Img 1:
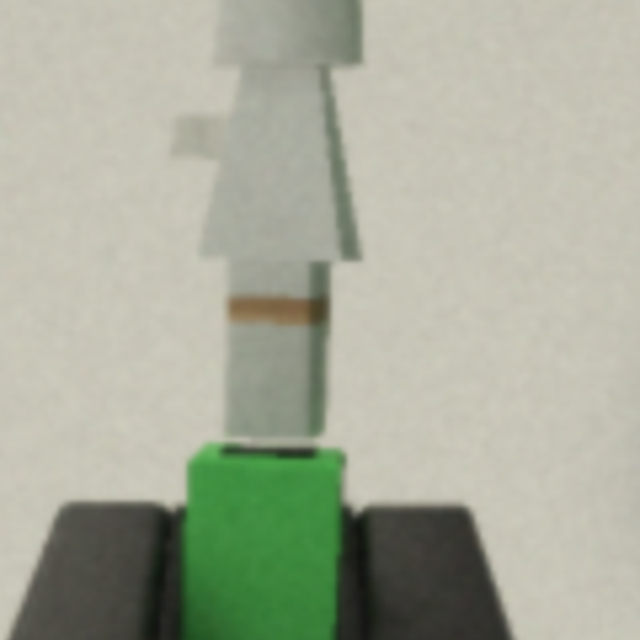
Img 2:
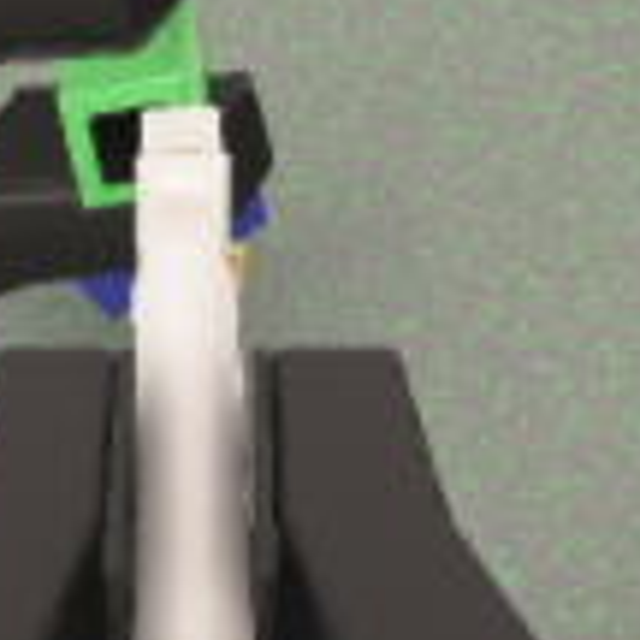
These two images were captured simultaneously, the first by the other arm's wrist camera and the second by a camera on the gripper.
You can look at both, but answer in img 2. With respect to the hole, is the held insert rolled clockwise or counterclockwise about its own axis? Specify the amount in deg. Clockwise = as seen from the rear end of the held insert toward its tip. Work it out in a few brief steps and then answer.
Across its tip, its midline runs from (141, 143) to (219, 141)
Matched to the hole, that would run from (142, 149) to (218, 134)
So it's rolled about 10° clockwise
Answer: Clockwise, 10°

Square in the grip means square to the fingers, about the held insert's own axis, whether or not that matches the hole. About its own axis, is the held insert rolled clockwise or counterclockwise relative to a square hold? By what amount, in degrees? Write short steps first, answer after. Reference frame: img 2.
Across its tip, its midline runs from (141, 143) to (219, 141)
Square in the fingers, that would run from (141, 143) to (219, 141)
So it's rolled about 0°
Answer: 0°

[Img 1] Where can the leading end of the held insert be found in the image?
(275, 435)

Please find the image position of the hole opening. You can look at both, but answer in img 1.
(268, 451)

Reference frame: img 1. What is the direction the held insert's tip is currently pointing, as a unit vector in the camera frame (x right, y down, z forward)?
[-0.02, 0.98, 0.22]

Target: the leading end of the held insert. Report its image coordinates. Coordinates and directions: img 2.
(180, 142)

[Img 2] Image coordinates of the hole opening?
(133, 145)

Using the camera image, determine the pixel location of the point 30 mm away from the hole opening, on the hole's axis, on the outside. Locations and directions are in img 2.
(132, 338)

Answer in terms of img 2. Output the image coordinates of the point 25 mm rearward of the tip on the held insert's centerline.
(185, 300)

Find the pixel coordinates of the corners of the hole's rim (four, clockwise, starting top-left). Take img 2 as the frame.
(84, 116), (165, 100), (181, 173), (102, 188)

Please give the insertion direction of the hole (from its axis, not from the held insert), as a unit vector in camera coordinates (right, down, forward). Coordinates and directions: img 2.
[0.02, -0.61, 0.79]

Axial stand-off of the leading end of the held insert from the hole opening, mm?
0.8 mm

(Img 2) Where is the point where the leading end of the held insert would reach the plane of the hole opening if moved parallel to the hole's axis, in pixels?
(180, 137)

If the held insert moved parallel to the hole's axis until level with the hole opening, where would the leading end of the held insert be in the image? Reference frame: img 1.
(274, 446)
